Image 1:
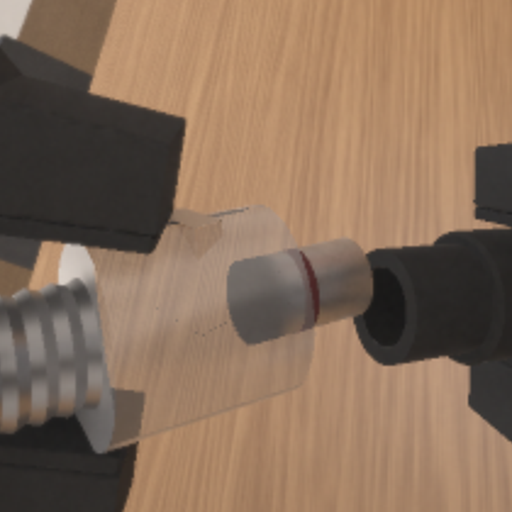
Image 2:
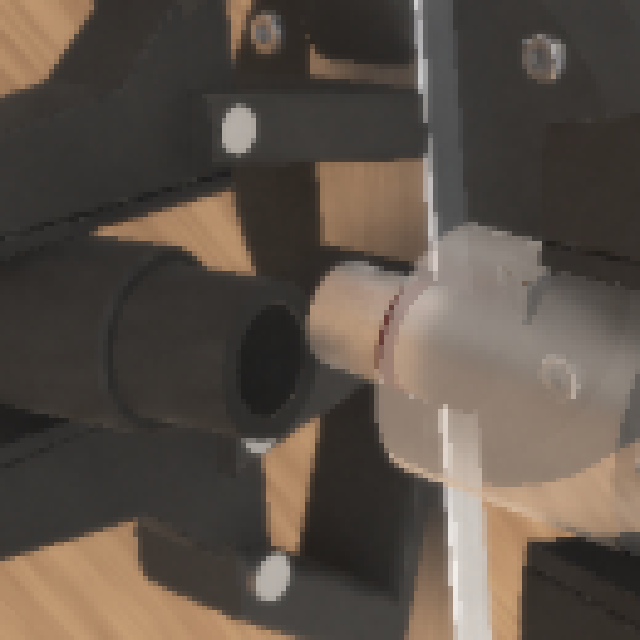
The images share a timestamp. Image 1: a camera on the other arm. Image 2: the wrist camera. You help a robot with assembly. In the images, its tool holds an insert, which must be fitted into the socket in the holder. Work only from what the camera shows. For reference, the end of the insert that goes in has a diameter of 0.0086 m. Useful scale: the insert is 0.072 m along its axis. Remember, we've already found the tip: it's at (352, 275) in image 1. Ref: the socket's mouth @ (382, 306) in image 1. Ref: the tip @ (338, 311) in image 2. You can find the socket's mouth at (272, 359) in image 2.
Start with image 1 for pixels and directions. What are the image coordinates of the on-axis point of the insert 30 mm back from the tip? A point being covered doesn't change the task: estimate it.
(84, 342)
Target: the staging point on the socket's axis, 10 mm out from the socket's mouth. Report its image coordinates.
(310, 315)
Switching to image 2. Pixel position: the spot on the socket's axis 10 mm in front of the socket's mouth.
(372, 378)
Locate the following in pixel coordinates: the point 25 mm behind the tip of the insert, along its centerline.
(613, 401)
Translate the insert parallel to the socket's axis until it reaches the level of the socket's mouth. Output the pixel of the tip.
(282, 302)
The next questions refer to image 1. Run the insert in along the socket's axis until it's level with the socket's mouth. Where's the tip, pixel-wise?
(393, 271)
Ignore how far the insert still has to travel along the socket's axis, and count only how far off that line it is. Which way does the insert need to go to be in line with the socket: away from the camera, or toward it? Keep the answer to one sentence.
It needs to go away from the camera.
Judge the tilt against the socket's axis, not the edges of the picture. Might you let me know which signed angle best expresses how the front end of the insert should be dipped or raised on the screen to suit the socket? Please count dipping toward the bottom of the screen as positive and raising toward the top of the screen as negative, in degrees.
+7°
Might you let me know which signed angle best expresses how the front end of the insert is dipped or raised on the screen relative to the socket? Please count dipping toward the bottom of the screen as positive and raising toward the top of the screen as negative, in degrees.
-7°
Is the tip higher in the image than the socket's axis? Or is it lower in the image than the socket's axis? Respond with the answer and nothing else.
higher
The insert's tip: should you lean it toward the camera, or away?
away
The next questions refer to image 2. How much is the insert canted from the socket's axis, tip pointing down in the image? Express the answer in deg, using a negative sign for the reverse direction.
-8
